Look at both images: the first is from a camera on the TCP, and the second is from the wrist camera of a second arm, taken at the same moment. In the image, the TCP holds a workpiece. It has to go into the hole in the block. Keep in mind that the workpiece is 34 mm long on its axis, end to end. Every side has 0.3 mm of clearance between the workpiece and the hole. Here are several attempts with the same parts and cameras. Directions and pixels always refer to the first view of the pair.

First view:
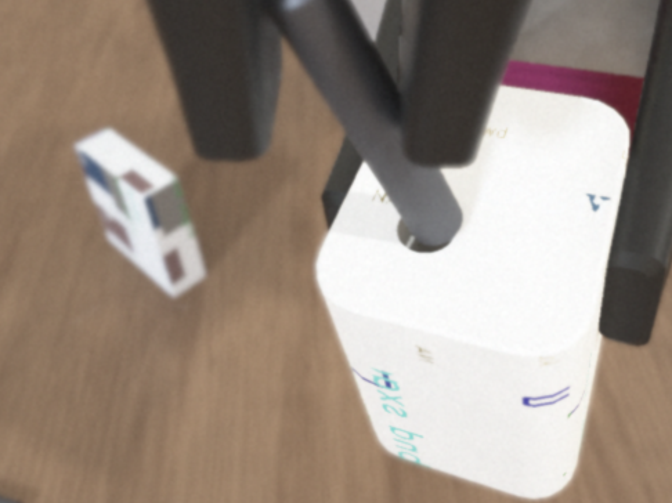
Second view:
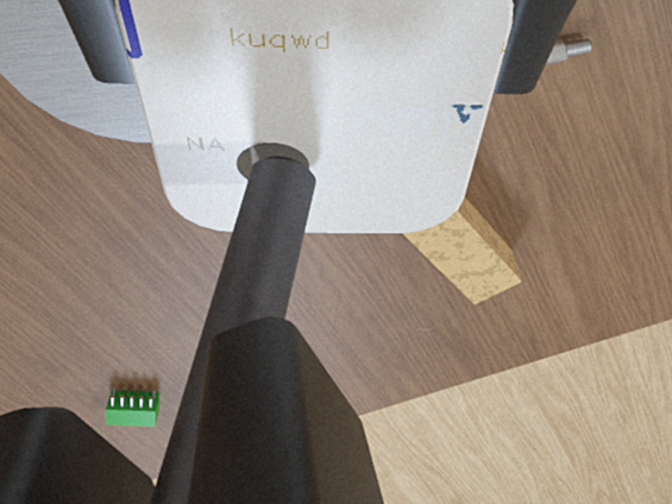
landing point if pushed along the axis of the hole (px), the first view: [438, 227]

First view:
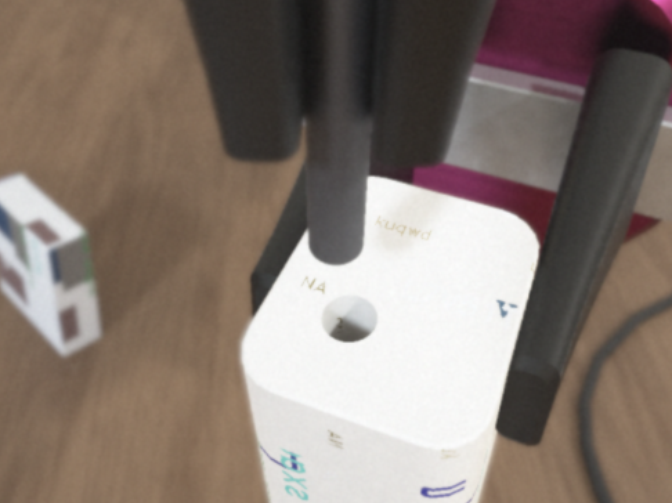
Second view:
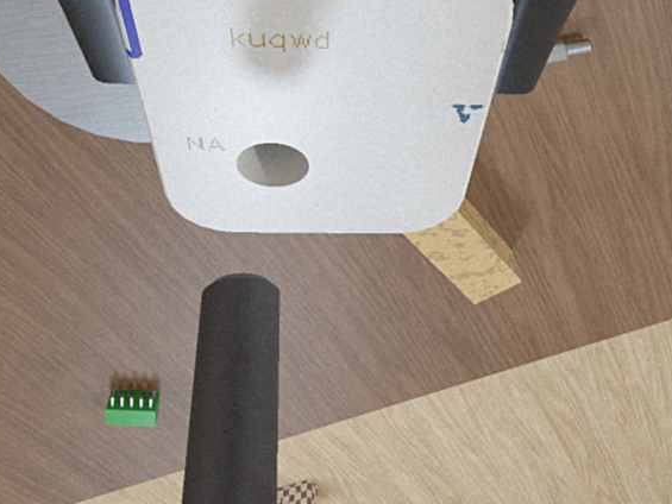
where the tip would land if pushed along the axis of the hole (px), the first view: [338, 313]

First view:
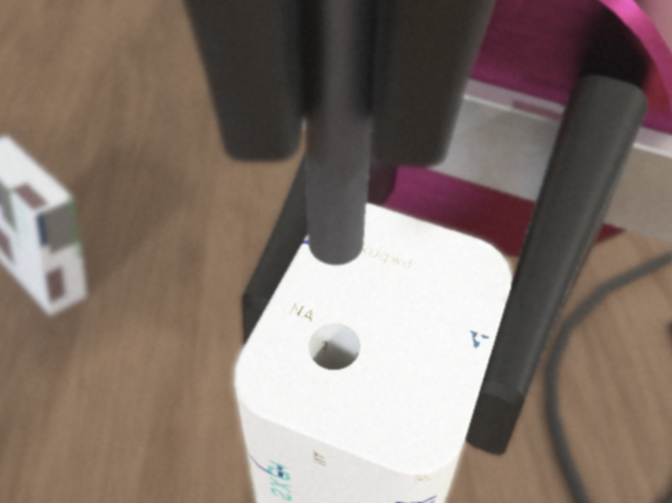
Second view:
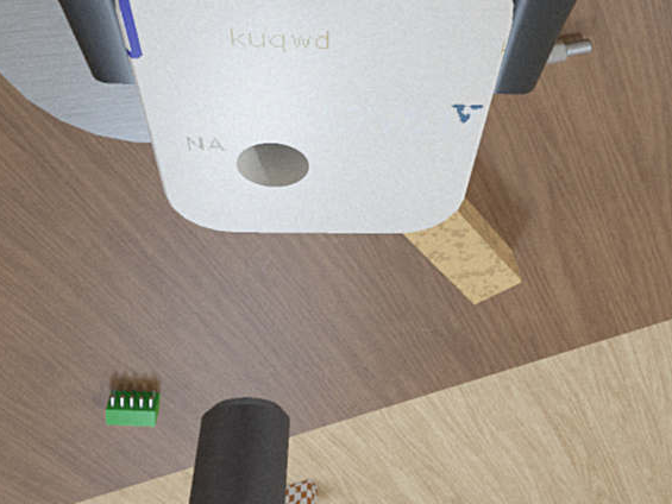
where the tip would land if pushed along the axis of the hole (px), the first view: [334, 346]

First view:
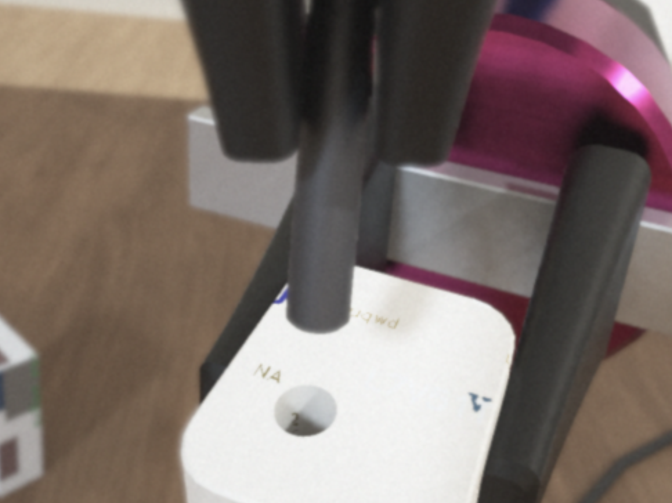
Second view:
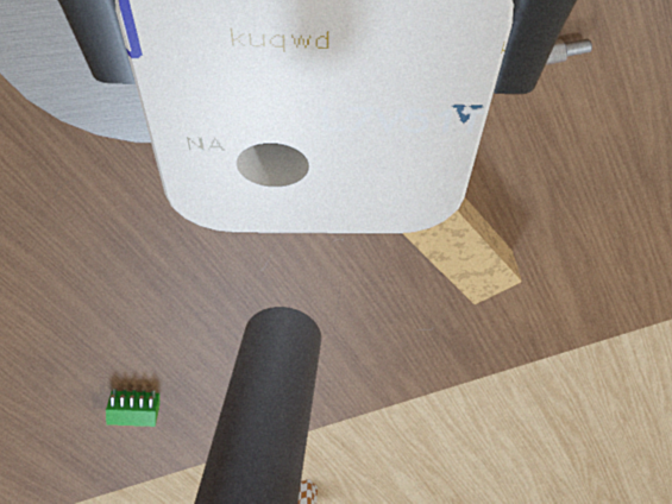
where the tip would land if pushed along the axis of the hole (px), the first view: [316, 429]

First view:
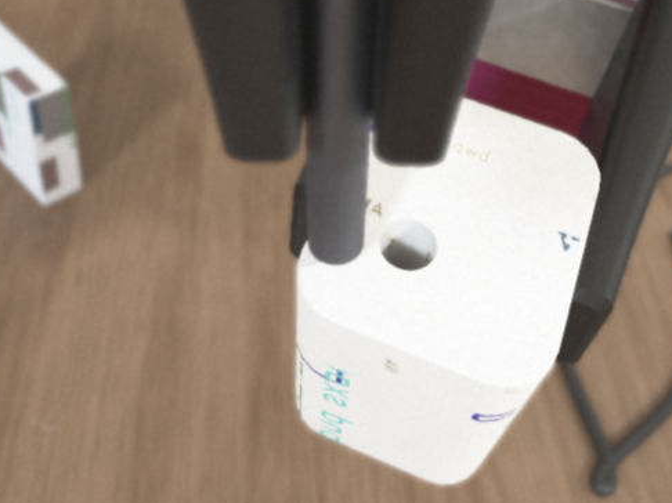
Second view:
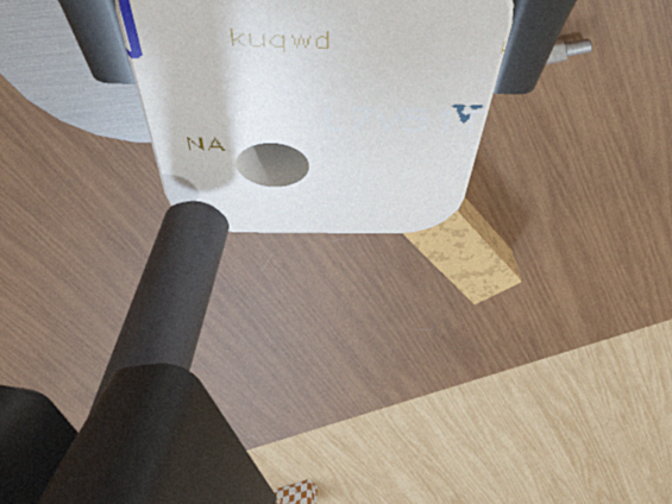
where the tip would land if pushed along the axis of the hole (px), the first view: [335, 257]
